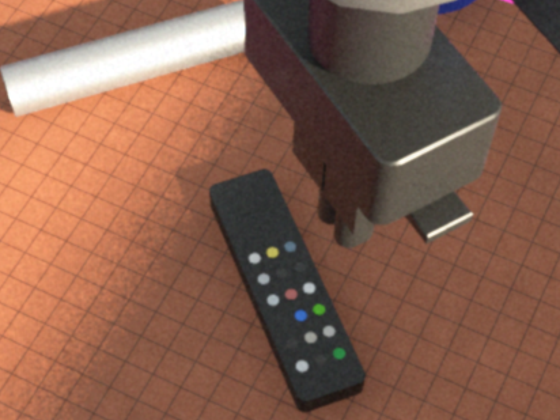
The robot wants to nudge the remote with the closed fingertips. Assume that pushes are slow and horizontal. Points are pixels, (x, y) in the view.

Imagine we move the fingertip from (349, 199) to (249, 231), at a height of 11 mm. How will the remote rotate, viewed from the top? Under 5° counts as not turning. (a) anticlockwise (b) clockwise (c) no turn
a
